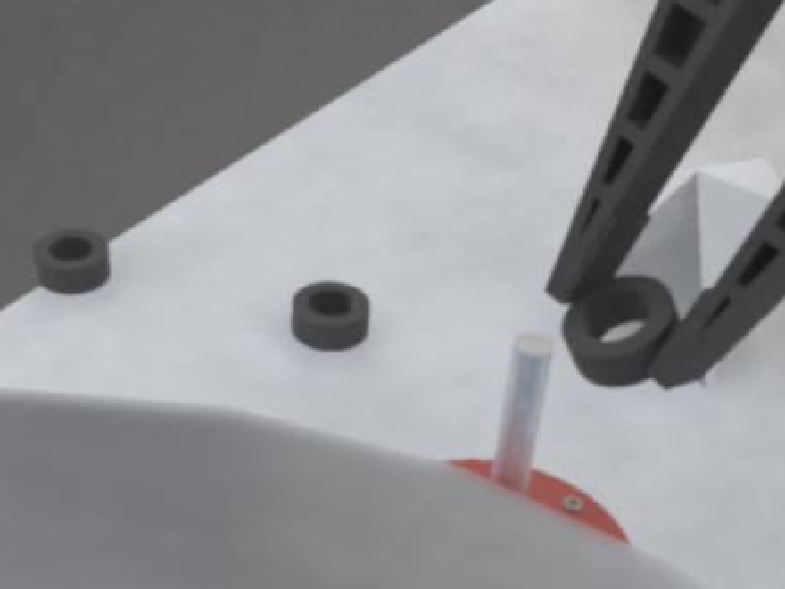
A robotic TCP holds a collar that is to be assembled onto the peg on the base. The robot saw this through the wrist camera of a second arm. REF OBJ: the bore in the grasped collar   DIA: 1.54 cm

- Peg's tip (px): [534, 343]
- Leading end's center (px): [628, 346]
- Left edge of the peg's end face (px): [513, 339]
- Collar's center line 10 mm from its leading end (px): [617, 317]
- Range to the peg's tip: 33.1 cm
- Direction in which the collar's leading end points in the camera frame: [0.44, 0.61, 0.66]
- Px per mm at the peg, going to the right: 4.2
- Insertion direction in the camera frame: [-0.02, 0.75, 0.66]
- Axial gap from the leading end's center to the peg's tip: 7.3 mm
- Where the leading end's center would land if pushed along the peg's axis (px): [622, 371]
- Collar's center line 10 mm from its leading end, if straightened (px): [637, 310]
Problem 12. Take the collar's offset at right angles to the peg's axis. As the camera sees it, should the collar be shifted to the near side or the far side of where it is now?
the far side
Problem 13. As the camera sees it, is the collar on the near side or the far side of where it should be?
the near side
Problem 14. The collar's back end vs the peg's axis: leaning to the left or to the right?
Left
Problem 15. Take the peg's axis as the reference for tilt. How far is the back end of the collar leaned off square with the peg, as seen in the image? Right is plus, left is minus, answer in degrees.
-24°
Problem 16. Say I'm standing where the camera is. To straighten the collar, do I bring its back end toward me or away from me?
Away
